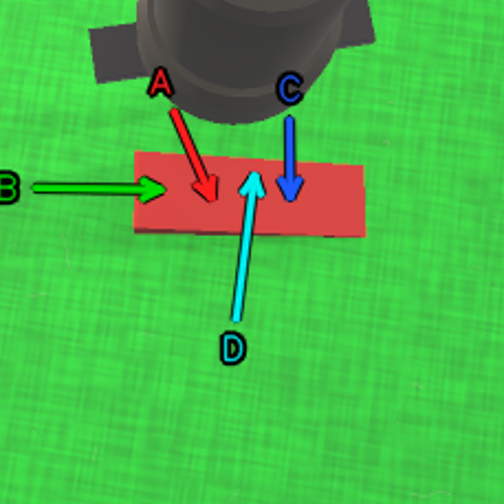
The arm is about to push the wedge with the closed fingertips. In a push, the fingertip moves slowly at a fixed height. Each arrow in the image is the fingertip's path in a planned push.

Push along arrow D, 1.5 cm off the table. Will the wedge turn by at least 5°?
Yes.
